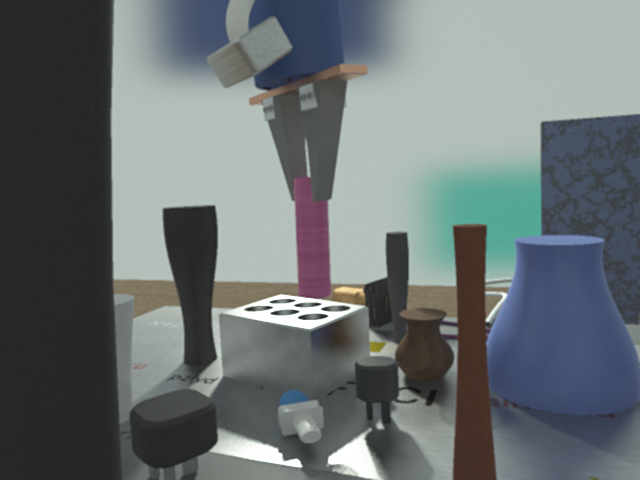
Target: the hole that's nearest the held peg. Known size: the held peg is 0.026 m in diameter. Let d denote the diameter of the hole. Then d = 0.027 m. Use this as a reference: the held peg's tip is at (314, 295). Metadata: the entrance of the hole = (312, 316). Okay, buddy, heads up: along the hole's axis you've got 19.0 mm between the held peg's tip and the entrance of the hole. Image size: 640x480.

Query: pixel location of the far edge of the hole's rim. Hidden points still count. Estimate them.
(312, 312)
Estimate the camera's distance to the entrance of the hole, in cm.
42.2 cm
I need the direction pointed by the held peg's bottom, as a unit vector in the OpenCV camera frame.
[0.03, 0.99, 0.12]
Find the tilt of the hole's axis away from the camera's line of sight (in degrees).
75.4
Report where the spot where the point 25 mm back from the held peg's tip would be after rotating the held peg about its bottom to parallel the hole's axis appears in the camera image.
(313, 264)
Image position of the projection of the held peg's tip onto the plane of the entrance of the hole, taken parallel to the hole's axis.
(316, 319)
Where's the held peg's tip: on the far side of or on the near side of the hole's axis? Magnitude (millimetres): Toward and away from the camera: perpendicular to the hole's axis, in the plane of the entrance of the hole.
Unclear from this view: probably between 19.0 mm to the near side and 5.0 mm to the near side. A closer look or another angle would help.
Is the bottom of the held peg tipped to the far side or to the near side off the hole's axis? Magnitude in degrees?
1.1 degrees to the far side
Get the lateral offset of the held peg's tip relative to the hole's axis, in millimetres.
8.3
